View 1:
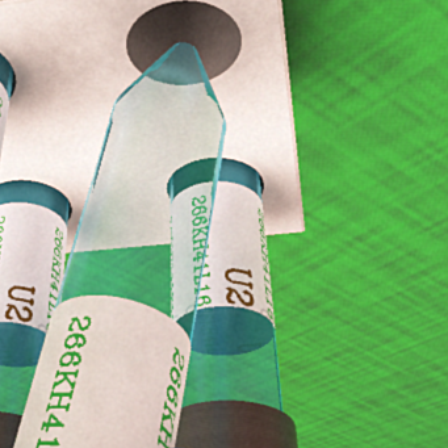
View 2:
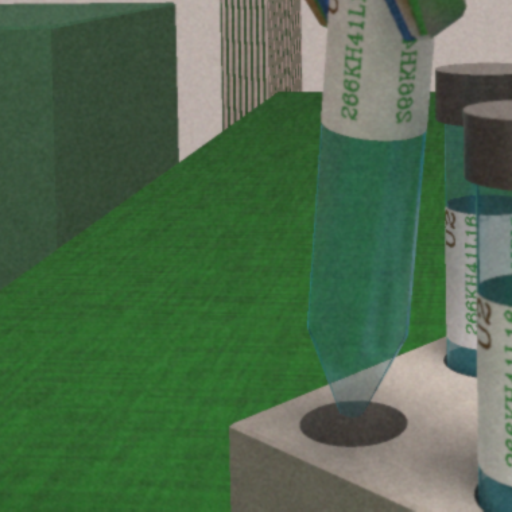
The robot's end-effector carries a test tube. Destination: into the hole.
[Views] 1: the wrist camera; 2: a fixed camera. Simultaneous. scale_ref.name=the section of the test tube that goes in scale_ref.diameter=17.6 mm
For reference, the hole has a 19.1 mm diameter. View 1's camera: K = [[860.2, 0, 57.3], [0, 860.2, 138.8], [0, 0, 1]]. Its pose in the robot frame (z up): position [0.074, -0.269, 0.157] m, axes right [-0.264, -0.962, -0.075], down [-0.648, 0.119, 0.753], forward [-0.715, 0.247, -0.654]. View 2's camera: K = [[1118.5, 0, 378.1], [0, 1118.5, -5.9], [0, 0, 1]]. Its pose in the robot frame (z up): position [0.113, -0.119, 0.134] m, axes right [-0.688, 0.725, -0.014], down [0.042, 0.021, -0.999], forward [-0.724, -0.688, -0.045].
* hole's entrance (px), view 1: [183, 44]
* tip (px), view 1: [184, 52]
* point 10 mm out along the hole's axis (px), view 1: [184, 87]
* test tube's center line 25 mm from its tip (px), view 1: [157, 167]
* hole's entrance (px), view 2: [353, 422]
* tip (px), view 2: [351, 410]
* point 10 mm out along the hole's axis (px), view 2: [352, 366]
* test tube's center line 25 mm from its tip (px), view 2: [361, 278]
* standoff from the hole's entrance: 2.3 mm
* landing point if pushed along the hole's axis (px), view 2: [351, 423]
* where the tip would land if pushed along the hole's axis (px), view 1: [183, 43]

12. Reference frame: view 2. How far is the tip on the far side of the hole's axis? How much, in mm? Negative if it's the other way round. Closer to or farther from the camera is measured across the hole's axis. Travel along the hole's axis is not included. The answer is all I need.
-0.2

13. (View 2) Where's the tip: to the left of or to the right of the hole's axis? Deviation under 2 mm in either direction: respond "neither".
neither

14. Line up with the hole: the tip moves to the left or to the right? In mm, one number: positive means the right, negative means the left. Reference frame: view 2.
0.4

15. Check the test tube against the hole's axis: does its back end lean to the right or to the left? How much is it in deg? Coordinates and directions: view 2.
right, 5°

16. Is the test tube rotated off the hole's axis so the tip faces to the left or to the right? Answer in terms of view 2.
left

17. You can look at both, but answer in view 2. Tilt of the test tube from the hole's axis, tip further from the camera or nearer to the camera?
further

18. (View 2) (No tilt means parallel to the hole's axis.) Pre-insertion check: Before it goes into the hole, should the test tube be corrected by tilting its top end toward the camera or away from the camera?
Its top end should be tilted 9° away from the camera.

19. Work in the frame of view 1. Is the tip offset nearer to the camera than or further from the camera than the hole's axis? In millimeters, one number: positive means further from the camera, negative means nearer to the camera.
-0.4
